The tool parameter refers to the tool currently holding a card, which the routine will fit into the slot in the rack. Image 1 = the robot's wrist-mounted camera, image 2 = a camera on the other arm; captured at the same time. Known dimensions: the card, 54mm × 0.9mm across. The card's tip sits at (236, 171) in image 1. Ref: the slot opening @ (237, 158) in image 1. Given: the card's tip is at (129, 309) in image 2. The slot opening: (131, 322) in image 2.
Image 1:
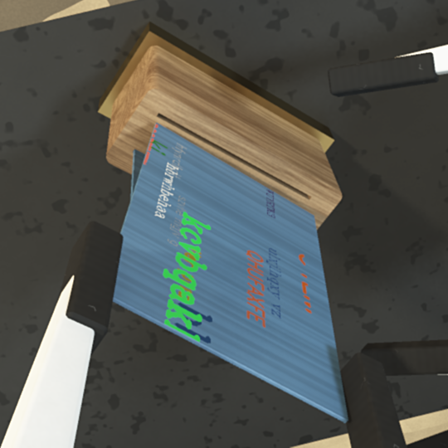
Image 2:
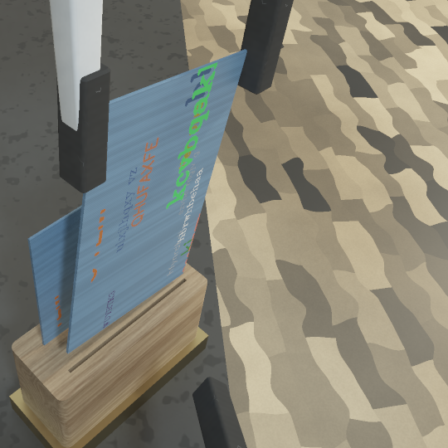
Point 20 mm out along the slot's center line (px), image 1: (244, 192)
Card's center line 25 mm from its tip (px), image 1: (235, 210)
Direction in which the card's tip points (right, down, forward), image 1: [-0.02, -0.38, 0.92]
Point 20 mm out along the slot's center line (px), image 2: (133, 286)
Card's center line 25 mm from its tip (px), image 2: (140, 257)
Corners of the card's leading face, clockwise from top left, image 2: (69, 349), (178, 274), (180, 275), (71, 351)
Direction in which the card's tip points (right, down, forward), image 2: [-0.13, 0.74, 0.65]
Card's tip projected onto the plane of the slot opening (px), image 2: (128, 320)
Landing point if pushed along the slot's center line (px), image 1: (234, 161)
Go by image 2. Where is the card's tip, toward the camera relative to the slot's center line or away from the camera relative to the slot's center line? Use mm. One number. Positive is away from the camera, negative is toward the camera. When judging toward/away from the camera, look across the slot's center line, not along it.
0.9
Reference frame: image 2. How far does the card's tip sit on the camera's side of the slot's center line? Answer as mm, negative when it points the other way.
-0.9
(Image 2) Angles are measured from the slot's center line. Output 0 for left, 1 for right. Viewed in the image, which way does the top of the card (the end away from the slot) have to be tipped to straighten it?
0
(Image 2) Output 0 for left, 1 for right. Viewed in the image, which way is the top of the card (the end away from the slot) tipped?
1
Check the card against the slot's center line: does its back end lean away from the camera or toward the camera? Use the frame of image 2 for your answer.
Away
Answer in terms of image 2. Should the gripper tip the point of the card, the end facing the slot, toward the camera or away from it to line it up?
Away from it
